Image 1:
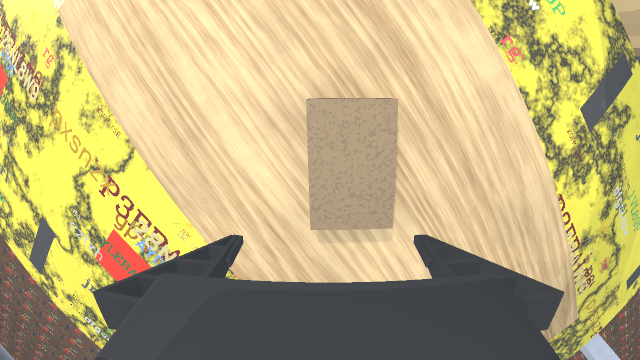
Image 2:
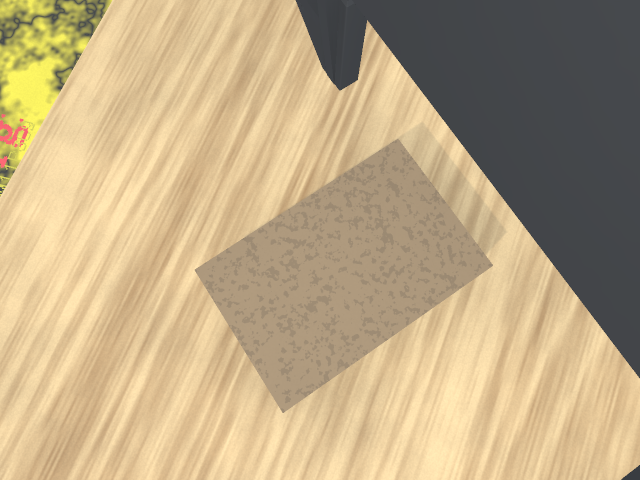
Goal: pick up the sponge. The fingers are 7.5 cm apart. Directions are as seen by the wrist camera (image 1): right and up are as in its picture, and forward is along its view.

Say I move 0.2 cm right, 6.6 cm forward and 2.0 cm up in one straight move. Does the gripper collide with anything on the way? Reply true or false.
false

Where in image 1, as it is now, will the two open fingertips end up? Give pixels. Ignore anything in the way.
(270, 189) and (386, 189)
